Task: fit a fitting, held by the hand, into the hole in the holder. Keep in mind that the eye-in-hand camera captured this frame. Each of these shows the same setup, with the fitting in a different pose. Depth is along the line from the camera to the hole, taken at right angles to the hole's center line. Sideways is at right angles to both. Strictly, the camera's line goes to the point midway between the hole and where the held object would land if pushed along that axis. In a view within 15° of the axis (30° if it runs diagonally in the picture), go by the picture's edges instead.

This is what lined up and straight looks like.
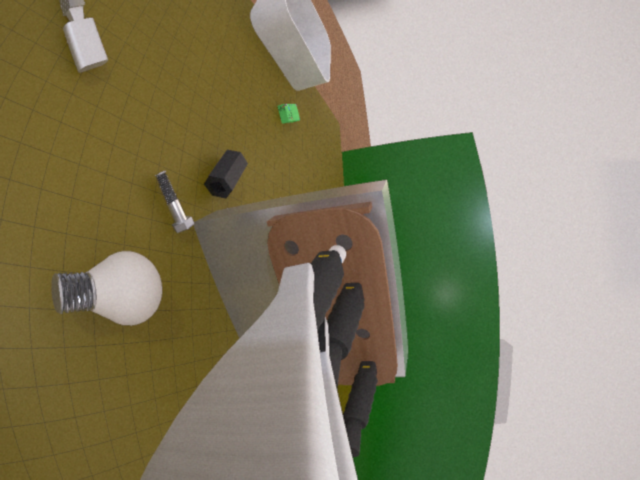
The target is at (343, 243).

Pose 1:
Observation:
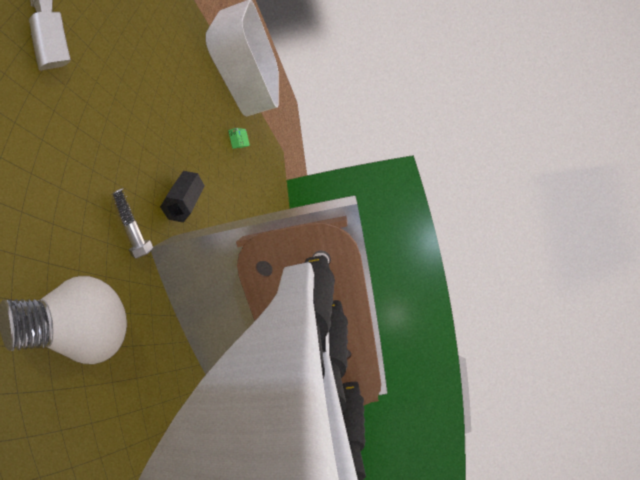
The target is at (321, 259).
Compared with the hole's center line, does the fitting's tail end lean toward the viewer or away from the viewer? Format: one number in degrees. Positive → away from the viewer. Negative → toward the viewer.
0
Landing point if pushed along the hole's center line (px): (321, 259)

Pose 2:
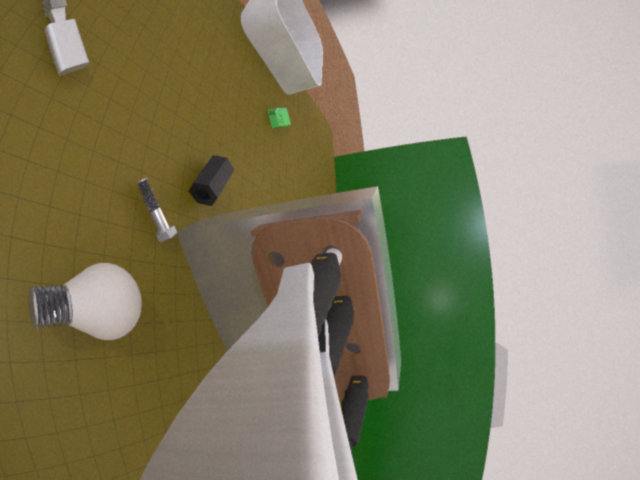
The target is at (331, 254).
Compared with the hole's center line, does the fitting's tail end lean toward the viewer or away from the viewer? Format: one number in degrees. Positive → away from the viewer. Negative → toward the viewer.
-2
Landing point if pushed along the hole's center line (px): (334, 255)

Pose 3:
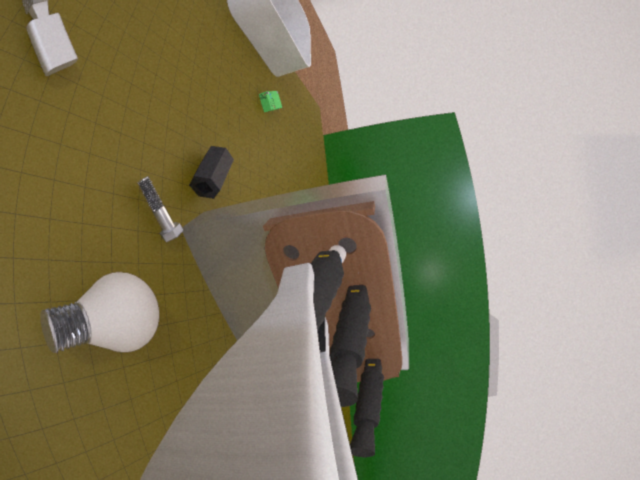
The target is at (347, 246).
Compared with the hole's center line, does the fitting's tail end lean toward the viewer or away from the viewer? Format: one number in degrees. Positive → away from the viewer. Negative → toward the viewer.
-3
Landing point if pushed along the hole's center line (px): (339, 247)

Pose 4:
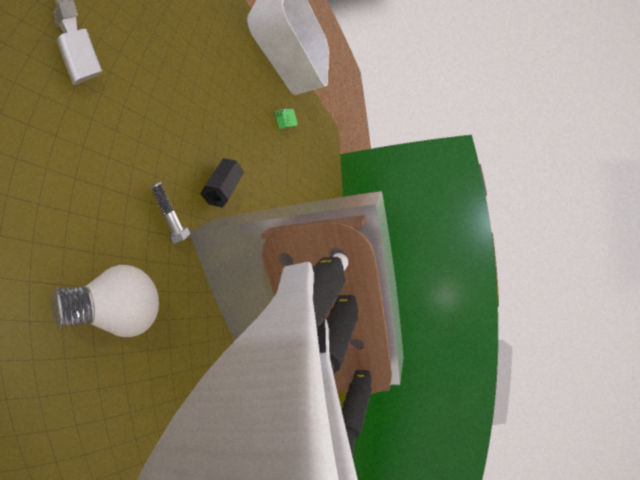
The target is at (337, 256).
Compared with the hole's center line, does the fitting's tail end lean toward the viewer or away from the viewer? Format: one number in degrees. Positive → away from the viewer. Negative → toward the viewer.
-4
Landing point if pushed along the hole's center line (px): (344, 253)

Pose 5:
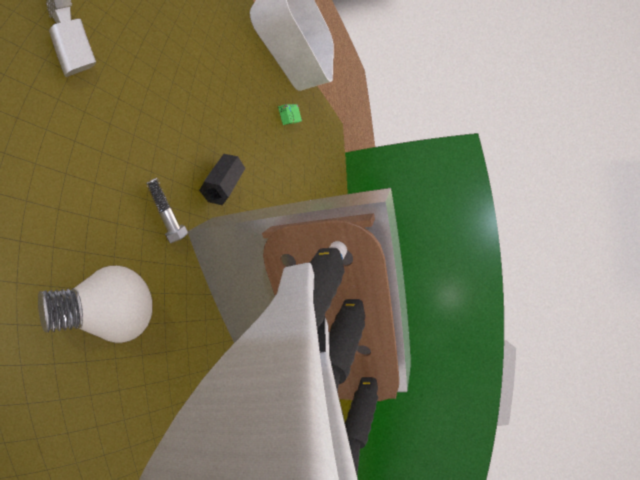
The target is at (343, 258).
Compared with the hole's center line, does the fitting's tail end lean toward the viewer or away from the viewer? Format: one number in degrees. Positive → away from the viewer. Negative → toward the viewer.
2
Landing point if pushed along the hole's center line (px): (338, 248)

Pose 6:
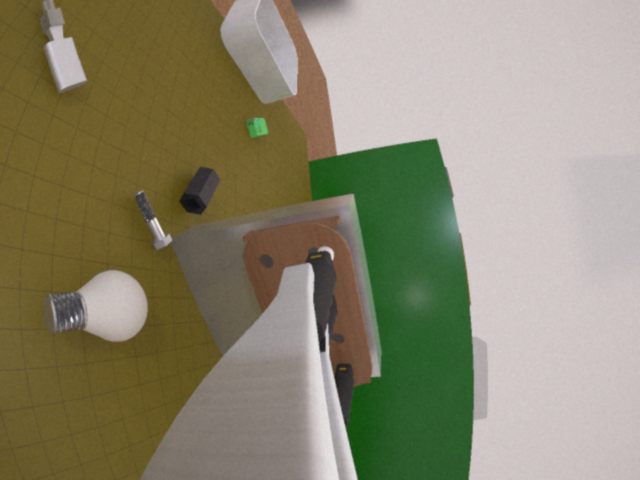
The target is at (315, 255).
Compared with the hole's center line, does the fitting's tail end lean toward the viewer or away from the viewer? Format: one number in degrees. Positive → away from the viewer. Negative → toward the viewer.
-1
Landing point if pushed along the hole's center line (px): (330, 241)

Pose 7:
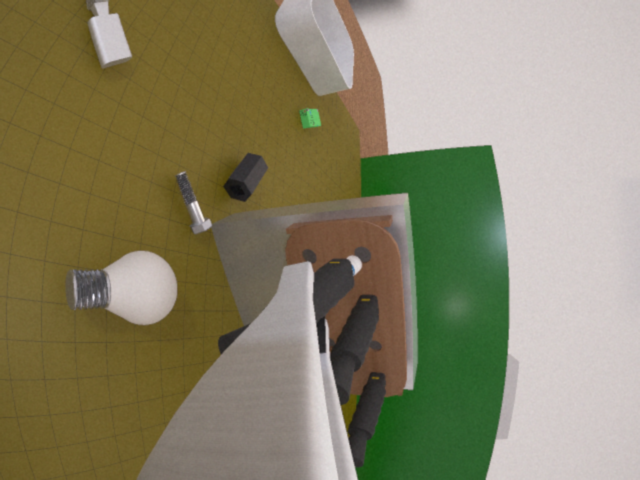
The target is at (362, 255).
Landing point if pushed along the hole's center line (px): (360, 252)
